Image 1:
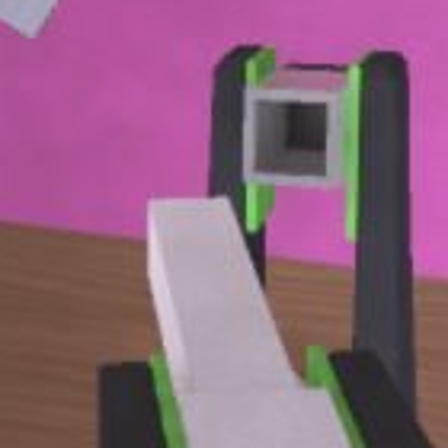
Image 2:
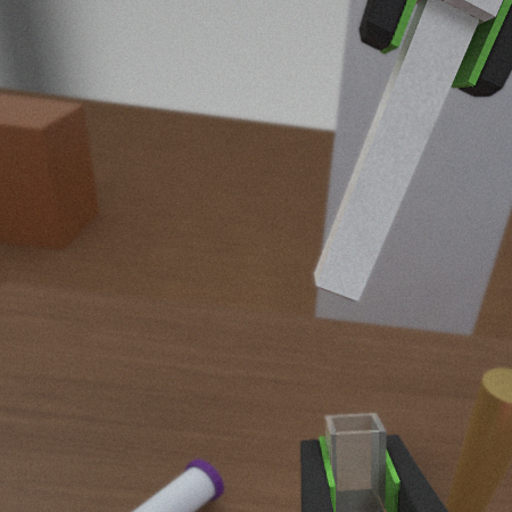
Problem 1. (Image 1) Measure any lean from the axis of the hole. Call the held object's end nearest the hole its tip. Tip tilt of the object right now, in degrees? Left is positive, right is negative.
+22°
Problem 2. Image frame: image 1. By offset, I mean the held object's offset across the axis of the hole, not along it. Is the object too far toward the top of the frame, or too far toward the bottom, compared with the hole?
Too far toward the bottom
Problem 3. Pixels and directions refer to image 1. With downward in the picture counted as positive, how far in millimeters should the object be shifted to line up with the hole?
-5.8 mm
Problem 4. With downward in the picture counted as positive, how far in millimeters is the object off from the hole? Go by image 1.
+5.8 mm
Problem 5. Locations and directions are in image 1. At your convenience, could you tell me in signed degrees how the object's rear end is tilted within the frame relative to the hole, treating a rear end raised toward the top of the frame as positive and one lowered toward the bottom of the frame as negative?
-9°
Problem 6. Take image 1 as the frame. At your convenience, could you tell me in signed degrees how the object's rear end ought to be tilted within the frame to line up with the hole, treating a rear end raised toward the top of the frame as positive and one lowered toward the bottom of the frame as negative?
+9°
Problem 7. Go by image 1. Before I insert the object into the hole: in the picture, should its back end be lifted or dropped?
Lifted
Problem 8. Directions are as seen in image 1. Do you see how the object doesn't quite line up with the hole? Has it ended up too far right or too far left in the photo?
It's ended up too far left.
